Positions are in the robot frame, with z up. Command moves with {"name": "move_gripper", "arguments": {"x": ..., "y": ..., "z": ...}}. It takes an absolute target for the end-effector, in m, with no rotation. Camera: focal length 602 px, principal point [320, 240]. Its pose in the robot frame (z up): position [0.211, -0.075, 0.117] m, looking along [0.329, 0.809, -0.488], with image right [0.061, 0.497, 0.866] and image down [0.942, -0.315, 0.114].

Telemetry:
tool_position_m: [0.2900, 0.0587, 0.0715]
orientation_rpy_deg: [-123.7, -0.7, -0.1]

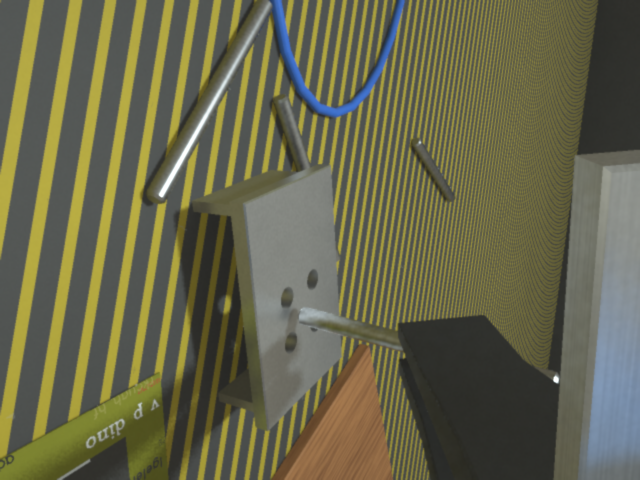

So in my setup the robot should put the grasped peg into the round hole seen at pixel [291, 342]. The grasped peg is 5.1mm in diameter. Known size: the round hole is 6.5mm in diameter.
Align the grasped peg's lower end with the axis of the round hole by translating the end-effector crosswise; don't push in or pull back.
{"name": "move_gripper", "arguments": {"x": 0.2979, "y": 0.0558, "z": 0.0715}}
